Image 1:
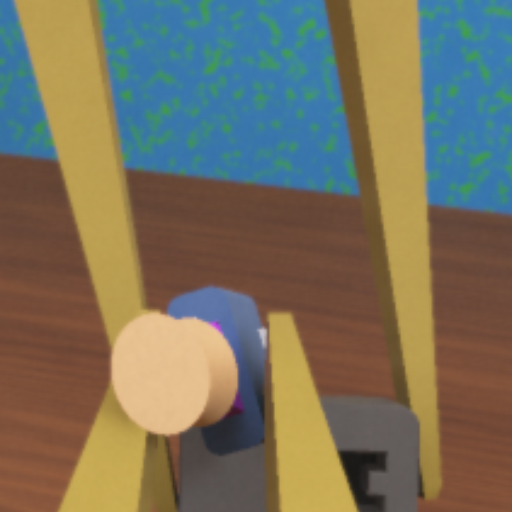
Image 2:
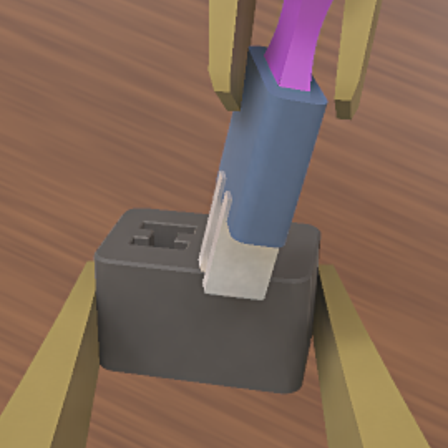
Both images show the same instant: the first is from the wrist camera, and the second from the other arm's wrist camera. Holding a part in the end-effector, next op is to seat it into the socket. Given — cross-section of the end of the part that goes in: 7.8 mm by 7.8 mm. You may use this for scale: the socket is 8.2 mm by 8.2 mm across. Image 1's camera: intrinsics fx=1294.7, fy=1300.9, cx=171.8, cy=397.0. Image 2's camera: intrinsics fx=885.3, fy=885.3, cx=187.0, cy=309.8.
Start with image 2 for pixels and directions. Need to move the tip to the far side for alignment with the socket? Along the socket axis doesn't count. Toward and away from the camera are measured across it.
yes
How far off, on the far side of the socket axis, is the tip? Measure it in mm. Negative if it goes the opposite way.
-17
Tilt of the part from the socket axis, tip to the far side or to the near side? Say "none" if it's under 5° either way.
none
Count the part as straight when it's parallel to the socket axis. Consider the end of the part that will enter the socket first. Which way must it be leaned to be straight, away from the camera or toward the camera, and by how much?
Toward the camera, 3.8°
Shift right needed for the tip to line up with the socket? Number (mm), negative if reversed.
-9
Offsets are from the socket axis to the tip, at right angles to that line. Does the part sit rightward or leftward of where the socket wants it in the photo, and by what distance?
Rightward, 9 mm
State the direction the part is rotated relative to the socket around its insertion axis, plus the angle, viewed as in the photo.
counterclockwise, 18.2°
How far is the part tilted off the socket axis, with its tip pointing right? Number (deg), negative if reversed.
-11.0
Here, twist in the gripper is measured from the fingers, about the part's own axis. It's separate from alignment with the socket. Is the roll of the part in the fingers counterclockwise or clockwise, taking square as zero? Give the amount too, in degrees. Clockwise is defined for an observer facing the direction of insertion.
18.1° counterclockwise
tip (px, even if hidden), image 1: [259, 369]
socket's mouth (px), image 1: [353, 483]
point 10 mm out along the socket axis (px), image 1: [362, 494]
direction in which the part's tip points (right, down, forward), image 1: [0.23, -0.03, 0.97]
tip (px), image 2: [229, 281]
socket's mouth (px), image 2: [163, 234]
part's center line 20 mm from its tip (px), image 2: [267, 140]
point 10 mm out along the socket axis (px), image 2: [163, 170]
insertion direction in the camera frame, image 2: [-0.01, 0.87, 0.49]
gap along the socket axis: 1 mm
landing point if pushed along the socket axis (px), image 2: [229, 289]
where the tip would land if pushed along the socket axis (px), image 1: [259, 368]
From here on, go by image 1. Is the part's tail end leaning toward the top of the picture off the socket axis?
yes
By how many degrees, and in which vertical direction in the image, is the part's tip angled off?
1.6° down
